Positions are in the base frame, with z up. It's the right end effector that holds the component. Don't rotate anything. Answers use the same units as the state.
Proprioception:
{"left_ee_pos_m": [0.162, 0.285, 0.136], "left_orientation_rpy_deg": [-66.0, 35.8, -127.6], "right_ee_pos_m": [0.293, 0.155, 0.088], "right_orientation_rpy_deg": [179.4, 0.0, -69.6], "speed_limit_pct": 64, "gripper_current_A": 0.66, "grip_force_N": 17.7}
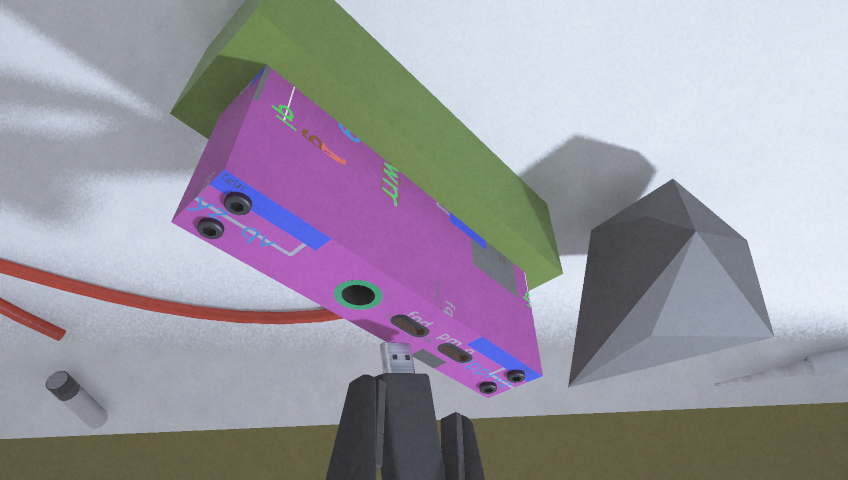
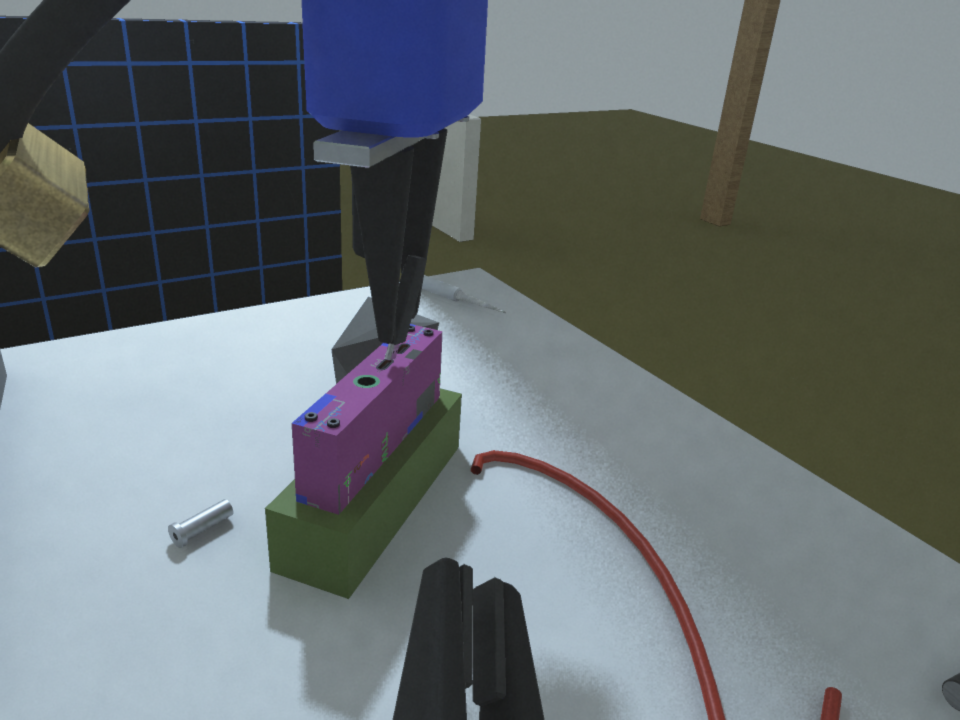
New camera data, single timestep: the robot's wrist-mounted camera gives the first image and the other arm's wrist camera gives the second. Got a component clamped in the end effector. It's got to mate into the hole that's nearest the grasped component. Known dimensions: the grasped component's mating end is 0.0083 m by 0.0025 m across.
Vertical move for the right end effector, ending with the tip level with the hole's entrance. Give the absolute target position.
[0.293, 0.155, 0.084]

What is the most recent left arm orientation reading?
[-66.0, 35.8, -127.6]
